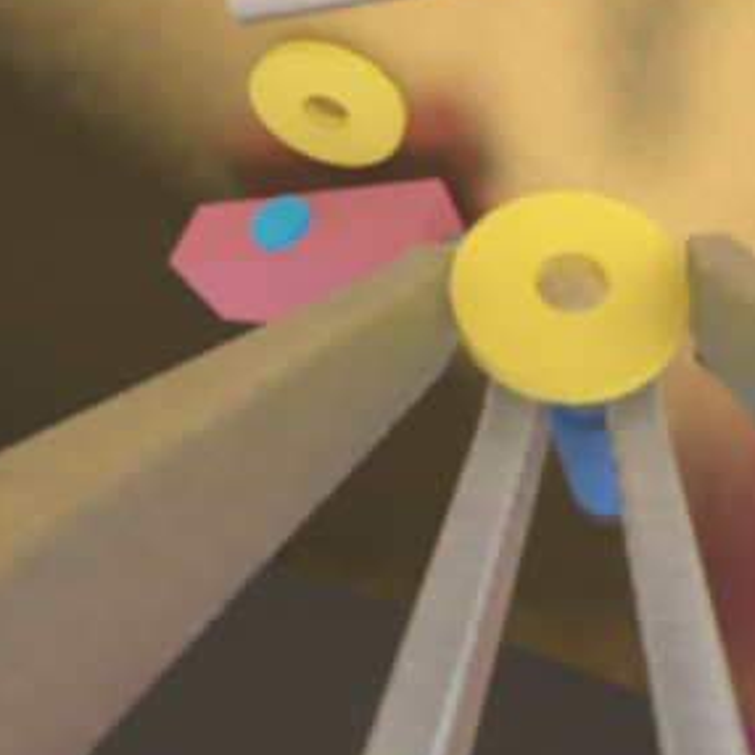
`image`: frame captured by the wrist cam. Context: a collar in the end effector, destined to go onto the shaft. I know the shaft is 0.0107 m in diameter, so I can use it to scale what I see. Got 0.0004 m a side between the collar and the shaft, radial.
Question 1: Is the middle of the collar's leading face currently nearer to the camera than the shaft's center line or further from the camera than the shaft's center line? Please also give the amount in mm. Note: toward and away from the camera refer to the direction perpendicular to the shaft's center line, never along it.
2.1 mm further

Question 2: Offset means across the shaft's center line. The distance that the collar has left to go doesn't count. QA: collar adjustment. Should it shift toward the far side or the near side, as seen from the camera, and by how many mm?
Near side, 2.1 mm

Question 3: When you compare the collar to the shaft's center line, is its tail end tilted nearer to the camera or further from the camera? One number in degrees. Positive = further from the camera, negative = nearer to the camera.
3

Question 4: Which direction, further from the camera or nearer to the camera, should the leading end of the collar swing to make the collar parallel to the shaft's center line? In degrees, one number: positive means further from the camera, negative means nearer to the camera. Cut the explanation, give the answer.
3

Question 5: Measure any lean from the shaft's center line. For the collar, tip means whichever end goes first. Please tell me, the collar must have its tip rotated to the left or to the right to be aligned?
To the right.

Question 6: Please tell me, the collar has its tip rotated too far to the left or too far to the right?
Too far to the left.
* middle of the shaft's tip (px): (572, 319)
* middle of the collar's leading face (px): (570, 297)
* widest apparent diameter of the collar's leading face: 234 px
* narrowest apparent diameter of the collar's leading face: 195 px
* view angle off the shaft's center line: 28°
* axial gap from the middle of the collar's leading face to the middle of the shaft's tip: 3.7 mm
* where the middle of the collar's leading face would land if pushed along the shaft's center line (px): (572, 308)
